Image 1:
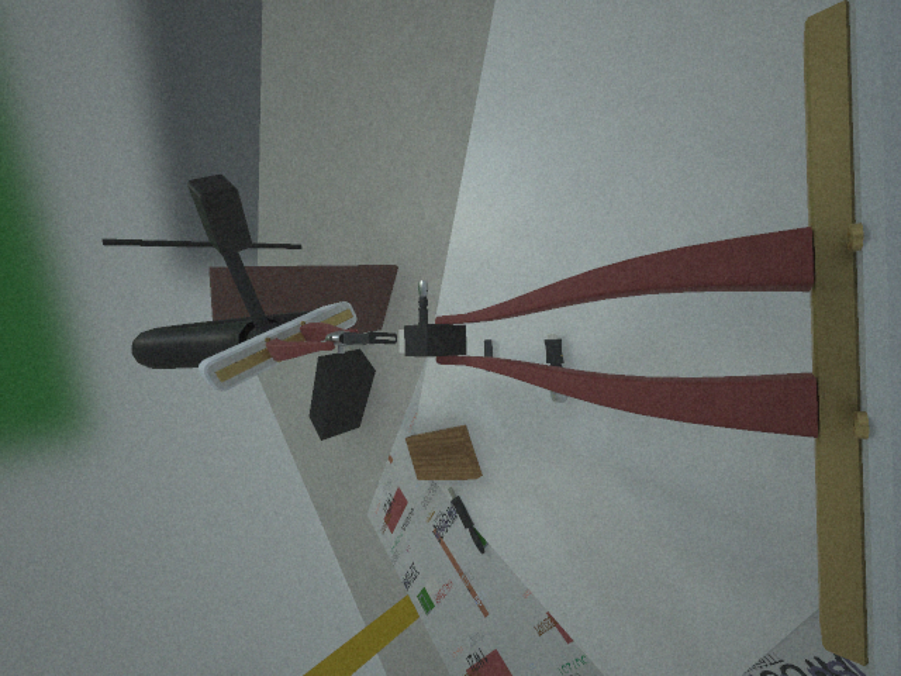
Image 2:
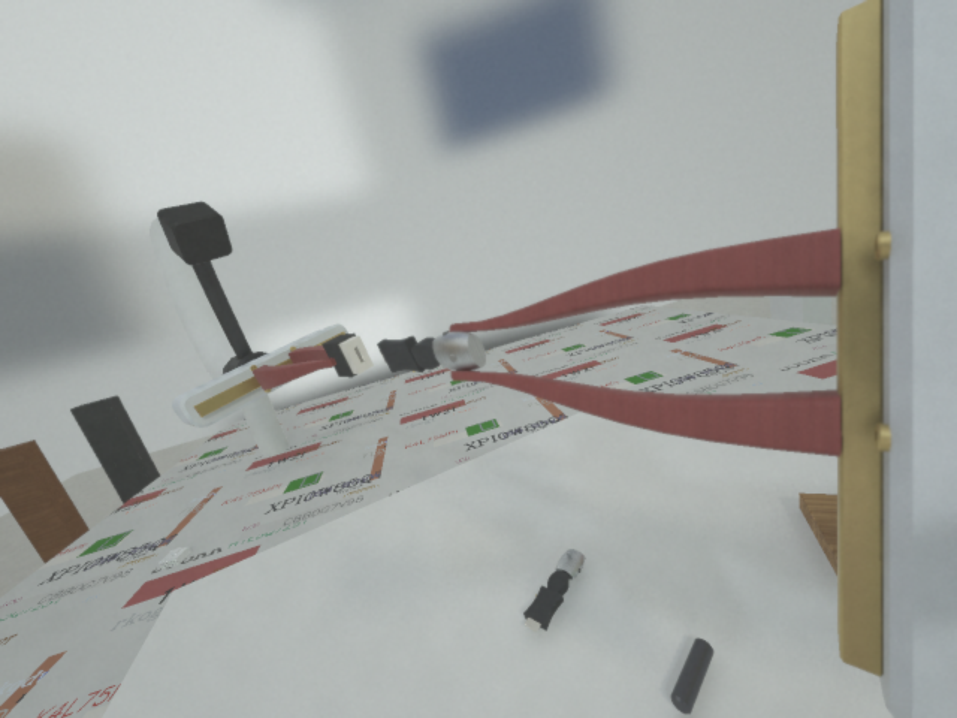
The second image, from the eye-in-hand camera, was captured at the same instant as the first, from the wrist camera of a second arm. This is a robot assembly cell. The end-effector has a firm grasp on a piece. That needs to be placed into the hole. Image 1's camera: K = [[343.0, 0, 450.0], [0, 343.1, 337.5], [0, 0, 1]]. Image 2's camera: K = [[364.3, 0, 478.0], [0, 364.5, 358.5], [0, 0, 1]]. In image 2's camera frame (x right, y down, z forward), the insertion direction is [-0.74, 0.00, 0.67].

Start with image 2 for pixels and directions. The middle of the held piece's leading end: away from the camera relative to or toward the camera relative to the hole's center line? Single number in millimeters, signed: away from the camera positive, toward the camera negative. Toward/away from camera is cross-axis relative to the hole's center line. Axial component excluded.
-1.5
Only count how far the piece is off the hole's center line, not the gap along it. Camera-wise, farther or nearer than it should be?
Nearer
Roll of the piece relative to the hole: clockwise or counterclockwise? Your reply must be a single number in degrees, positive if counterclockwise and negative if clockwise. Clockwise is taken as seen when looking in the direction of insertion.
3.0
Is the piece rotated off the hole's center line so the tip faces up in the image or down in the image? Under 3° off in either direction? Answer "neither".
neither
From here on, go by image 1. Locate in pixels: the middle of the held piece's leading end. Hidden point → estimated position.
(388, 338)
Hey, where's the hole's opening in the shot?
(416, 340)
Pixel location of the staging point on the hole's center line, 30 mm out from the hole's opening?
(385, 341)
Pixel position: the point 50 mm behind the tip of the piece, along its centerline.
(347, 338)
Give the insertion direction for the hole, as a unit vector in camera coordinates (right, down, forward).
[0.65, -0.02, -0.76]
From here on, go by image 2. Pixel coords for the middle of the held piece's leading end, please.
(383, 356)
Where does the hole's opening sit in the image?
(359, 355)
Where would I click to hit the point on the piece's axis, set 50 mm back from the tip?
(446, 352)
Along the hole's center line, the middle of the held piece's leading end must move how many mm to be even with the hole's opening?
26.7 mm
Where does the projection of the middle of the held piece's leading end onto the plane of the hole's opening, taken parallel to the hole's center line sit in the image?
(357, 356)
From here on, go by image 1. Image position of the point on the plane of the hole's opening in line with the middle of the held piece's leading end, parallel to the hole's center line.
(416, 337)
